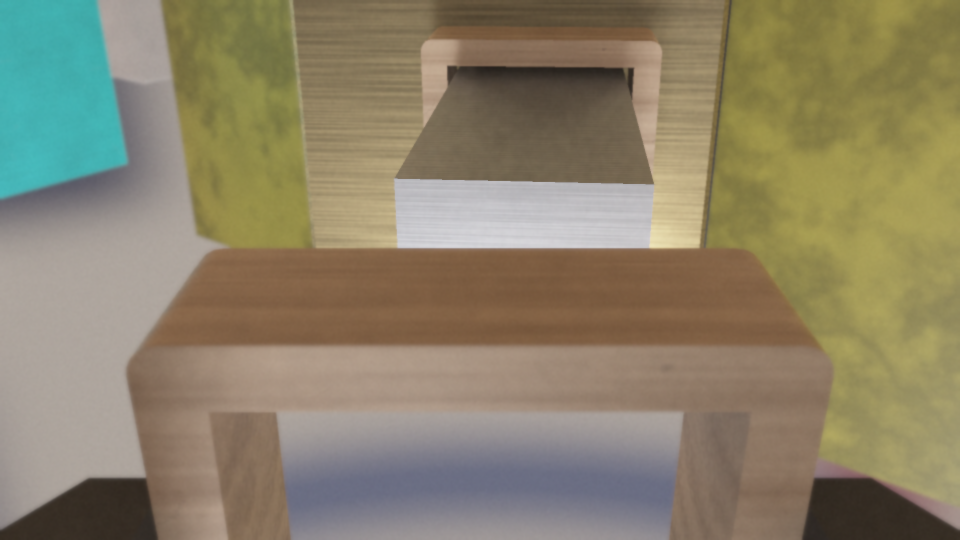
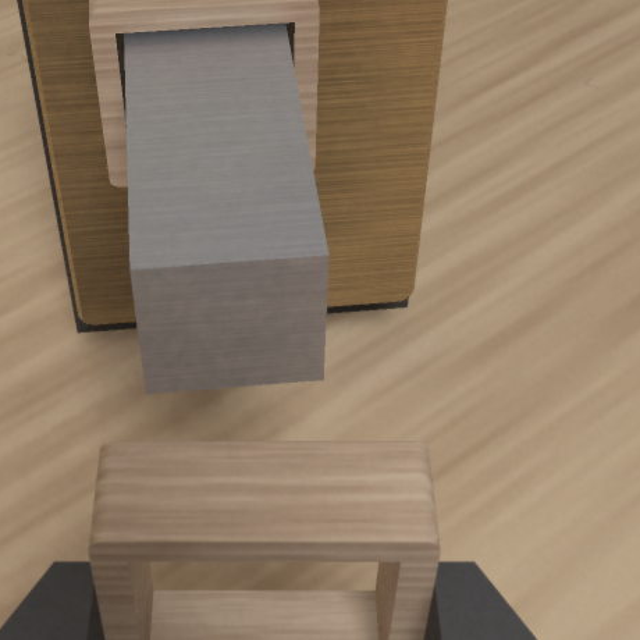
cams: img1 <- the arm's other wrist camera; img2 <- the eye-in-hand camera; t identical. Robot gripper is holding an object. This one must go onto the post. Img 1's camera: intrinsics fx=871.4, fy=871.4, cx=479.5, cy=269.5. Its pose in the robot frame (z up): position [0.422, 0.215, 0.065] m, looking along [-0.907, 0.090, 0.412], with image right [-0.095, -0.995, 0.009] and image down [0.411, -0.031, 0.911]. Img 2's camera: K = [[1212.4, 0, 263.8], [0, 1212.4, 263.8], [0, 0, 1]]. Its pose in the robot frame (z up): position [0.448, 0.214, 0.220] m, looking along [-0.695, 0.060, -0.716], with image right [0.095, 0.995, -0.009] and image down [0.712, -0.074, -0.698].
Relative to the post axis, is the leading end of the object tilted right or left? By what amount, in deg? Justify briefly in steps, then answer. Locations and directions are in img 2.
Leading end at (264, 529)
10 mm back along its center line: (264, 611)
If it were straight, that would be at (273, 611)
The difference has a component of 8.9 px left
At about 9.42 px/mm, that's 8.9 / 9.42 = 0.9 mm
Its rear end leans asin(0.9 / 10) = 5° that way, so its leading end points right
So: 5 degrees right
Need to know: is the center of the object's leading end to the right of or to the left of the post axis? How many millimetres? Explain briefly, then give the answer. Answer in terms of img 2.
Leading end at (264, 529), post at (232, 328)
Gap along the axis ≈ 29.4 mm
Pushed straight on, it lands at (242, 332)
Its miss has a component of 9.4 px right
Scale that way ≈ 7.78 px/mm
Offset = 9.4 / 7.78 = 1.2 mm
So: 1.2 mm right
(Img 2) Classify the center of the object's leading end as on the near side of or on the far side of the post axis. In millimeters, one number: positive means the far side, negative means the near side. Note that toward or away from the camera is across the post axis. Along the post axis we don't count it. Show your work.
Img 2: leading end at (264, 529), post at (232, 328)
Img 1: leading end at (479, 476), post at (521, 298)
Let g be the gap along the axis, d the offset away from img 2's camera, and s the offset to the right in img 2
s ≈ 1.2 mm
In img 2 it looks 22.8 mm out along the axis: 0.75 g + 0.66 d = 22.8
In img 1 it looks 12.3 mm out along the axis: 0.44 g - 0.89 d + 0.13 s = 12.3
Solving: g = 29.6 mm, d = 1.0 mm
So: 1.0
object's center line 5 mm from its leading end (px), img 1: (479, 527)
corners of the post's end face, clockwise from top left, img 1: (394, 178), (654, 184), (637, 407), (405, 397)
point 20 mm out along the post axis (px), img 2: (245, 456)
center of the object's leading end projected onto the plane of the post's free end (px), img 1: (508, 289)
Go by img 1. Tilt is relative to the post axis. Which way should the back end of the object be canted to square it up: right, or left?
It should be canted left.
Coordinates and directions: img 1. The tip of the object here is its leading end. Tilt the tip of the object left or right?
Right
